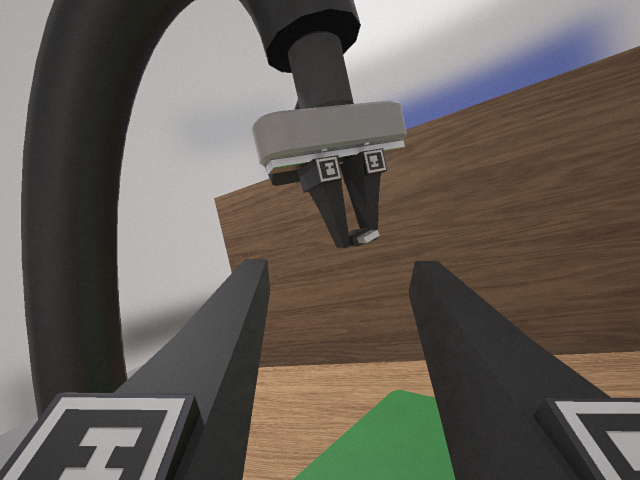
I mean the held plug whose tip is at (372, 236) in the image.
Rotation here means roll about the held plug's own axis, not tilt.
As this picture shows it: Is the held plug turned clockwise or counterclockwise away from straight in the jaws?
counterclockwise

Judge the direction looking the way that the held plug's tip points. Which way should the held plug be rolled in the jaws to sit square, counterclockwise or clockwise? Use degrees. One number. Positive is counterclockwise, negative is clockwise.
13
